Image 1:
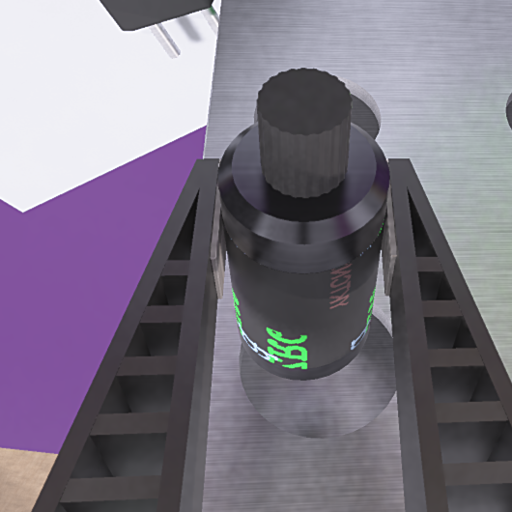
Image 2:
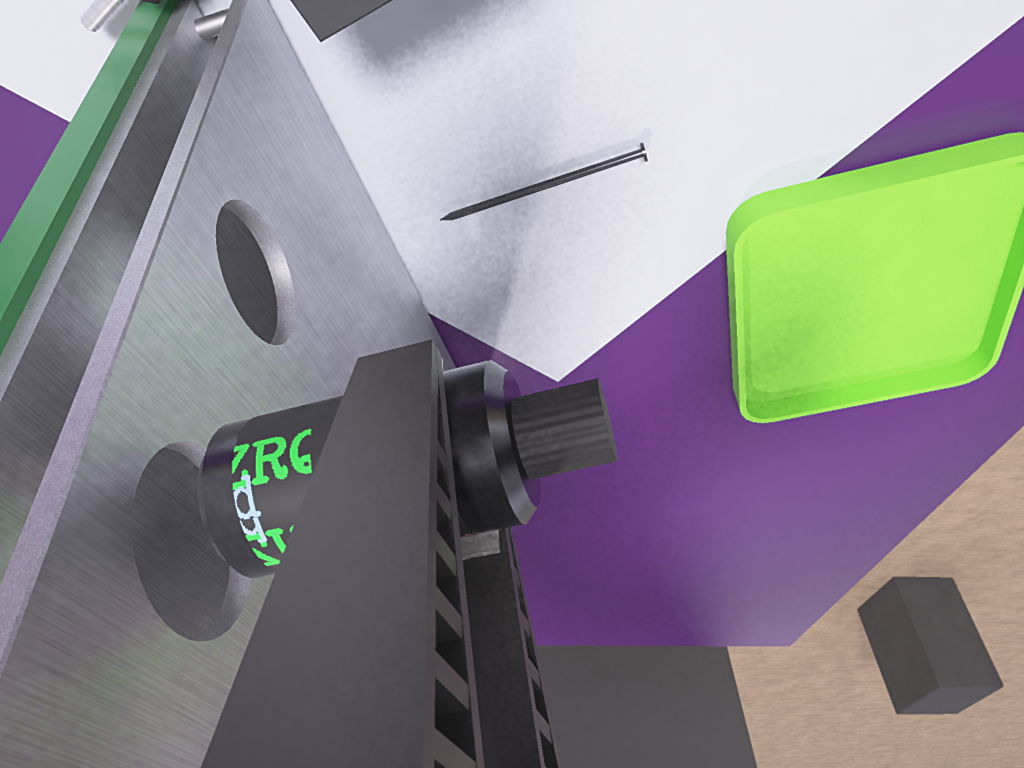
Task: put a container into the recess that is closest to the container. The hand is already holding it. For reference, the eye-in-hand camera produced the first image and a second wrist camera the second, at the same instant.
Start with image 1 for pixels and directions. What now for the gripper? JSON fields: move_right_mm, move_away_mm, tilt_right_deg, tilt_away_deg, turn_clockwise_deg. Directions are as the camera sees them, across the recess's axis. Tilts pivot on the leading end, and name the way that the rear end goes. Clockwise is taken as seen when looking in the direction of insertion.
{"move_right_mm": 3.2, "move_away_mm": -2.8, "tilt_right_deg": 0, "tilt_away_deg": 0, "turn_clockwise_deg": 0}
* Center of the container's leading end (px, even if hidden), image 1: [304, 322]
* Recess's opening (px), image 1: [321, 356]
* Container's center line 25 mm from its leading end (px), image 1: [304, 244]
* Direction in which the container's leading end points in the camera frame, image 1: [-0.07, 0.66, 0.75]
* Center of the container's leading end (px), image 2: [236, 501]
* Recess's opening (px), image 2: [199, 538]
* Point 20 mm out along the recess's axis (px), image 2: [321, 512]
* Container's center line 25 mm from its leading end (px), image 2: [393, 466]
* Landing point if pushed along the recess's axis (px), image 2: [191, 511]
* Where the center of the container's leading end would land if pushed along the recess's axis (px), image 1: [304, 342]
